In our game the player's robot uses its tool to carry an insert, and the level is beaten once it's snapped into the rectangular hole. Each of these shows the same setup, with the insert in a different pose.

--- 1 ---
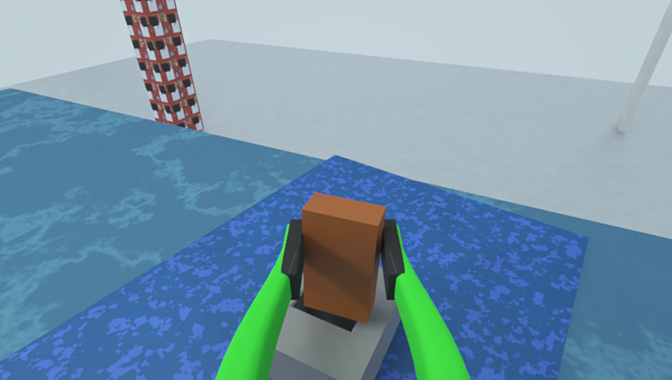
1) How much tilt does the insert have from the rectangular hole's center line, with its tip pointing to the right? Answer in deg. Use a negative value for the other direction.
-2

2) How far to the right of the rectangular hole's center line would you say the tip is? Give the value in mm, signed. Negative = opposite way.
6.1

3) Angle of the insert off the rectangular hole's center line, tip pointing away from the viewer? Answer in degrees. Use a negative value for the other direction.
-2

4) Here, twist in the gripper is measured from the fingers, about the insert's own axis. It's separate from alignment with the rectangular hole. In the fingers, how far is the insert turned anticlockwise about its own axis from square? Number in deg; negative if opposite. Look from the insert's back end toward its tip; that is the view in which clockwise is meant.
-18

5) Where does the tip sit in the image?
[339, 303]

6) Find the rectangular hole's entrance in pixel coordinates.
[328, 306]

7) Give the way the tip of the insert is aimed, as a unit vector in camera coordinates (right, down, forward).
[-0.04, 0.85, 0.52]

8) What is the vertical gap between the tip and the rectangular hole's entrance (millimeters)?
3.9

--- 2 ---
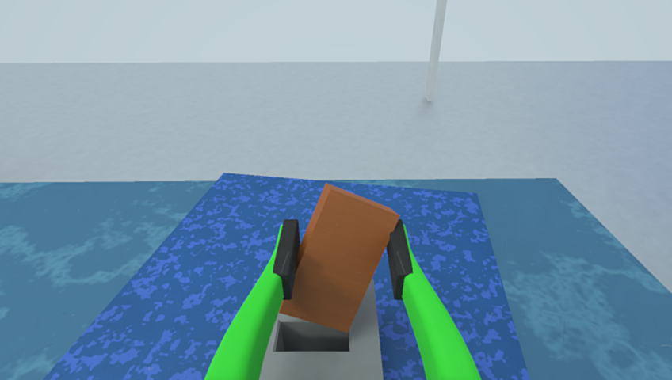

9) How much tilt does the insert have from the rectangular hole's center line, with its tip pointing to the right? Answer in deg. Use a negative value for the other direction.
-26

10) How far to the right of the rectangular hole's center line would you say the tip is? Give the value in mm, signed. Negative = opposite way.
0.2

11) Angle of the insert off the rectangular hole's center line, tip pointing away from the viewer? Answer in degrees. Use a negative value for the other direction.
-23

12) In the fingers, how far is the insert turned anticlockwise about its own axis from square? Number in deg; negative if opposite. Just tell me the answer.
11

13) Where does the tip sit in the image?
[312, 314]

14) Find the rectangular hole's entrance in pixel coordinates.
[313, 334]

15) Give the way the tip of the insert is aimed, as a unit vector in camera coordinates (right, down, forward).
[-0.39, 0.91, 0.12]

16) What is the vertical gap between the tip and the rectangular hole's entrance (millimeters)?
12.0

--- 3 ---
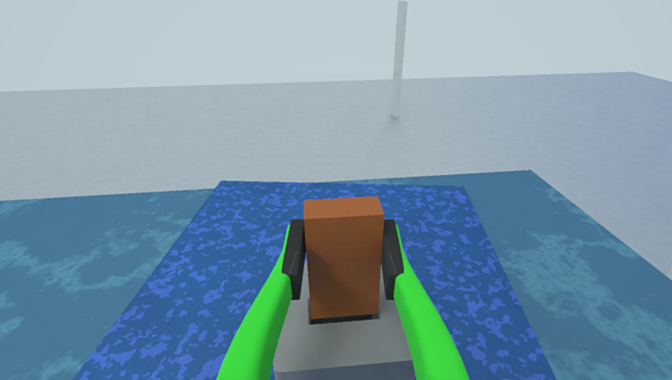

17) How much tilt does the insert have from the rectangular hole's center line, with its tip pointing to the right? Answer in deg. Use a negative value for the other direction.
0

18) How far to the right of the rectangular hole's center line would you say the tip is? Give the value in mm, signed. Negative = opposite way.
0.0

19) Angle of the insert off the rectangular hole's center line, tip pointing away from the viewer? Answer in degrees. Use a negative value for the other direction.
0

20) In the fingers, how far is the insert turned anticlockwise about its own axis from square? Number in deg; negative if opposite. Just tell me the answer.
6

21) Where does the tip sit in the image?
[343, 304]

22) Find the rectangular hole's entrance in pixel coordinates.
[343, 307]

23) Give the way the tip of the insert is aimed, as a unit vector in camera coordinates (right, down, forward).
[0.00, 0.86, 0.50]

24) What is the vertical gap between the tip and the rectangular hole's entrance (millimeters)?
2.4

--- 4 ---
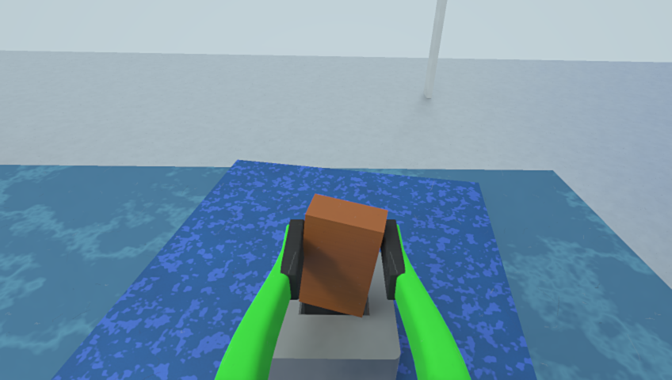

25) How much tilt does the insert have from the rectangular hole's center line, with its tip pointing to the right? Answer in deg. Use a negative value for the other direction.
-6

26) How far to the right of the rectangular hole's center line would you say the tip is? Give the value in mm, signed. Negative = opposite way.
-0.5

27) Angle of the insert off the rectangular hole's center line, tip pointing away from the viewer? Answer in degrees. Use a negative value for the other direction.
3

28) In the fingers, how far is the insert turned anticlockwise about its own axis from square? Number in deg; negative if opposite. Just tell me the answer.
-12

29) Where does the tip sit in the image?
[333, 297]

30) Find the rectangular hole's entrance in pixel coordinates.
[334, 300]

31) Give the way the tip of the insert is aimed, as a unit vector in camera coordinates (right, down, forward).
[-0.12, 0.79, 0.60]

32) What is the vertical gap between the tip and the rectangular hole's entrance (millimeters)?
3.0

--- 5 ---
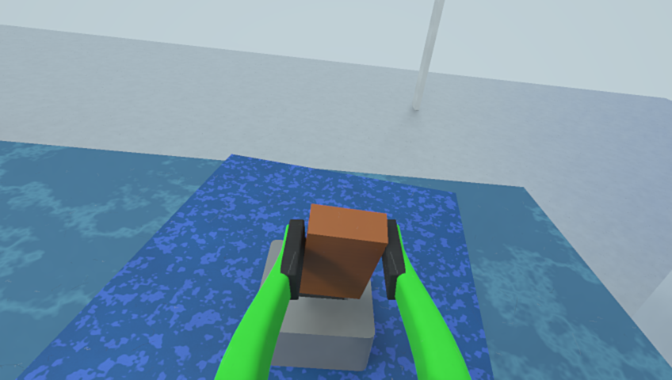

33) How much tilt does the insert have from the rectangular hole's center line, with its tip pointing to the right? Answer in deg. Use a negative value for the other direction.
-4

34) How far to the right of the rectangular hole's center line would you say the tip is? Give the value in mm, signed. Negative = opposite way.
6.2

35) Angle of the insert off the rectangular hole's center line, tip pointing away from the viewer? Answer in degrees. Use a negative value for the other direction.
18

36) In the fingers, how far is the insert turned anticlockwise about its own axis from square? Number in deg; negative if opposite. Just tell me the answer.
-2

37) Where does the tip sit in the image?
[330, 282]

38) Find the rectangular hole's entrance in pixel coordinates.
[319, 286]

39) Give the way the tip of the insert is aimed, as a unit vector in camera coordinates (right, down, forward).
[-0.16, 0.61, 0.77]

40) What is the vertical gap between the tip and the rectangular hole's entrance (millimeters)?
14.6

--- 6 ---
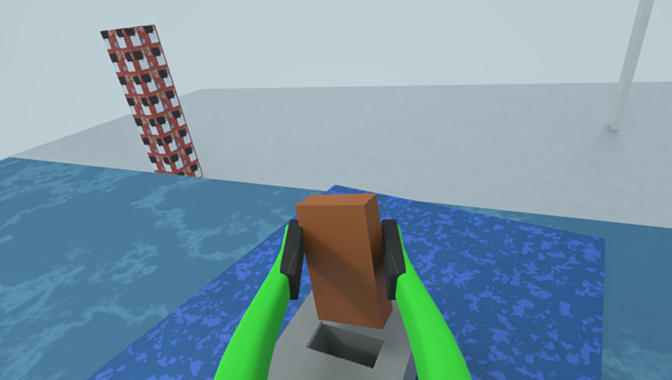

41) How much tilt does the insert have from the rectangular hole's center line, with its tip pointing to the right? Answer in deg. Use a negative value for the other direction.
2

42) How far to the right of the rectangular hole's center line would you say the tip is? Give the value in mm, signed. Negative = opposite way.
6.6

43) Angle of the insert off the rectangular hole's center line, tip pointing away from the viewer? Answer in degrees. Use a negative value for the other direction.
-13

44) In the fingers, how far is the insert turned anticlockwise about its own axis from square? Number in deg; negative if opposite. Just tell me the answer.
-25

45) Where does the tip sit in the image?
[355, 314]

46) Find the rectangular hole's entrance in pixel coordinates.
[345, 342]

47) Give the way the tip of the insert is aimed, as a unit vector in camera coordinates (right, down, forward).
[0.16, 0.95, 0.27]

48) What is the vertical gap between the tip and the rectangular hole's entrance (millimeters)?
14.9

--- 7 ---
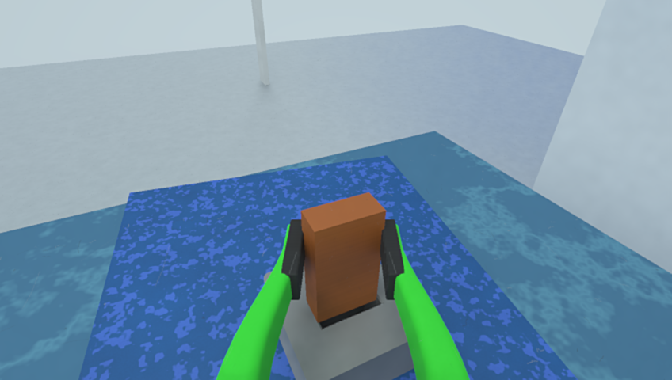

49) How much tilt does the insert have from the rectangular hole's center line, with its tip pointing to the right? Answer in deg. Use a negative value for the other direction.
0

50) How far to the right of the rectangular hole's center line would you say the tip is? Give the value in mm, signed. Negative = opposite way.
-2.4

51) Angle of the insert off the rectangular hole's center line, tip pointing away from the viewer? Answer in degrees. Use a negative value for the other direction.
0

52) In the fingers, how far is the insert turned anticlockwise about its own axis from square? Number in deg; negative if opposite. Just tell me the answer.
26

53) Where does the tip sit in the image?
[341, 299]

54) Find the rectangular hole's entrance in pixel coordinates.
[345, 303]

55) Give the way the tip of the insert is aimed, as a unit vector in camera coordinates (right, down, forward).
[-0.02, 0.81, 0.58]

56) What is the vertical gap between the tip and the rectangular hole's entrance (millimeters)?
2.6

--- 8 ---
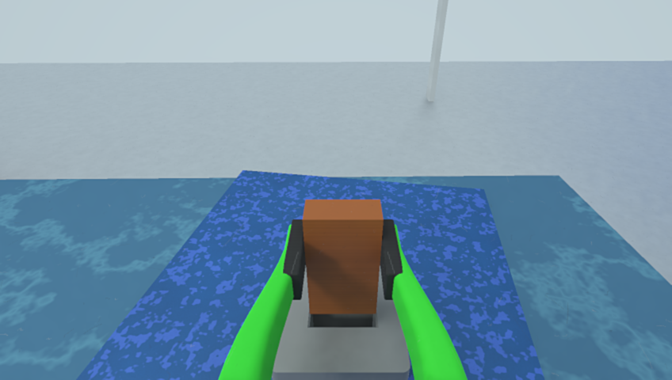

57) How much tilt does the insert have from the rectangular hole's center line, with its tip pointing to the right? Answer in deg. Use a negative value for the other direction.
0

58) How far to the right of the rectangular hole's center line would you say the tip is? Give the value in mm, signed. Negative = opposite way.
0.0

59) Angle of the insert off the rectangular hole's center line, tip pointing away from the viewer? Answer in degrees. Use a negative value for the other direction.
0

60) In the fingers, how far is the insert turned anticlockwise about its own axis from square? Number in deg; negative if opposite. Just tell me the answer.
0

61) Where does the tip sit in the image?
[342, 301]

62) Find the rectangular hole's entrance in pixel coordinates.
[342, 313]

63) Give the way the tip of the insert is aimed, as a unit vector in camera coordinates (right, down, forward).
[0.00, 0.84, 0.55]

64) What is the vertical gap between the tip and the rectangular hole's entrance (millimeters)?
9.2
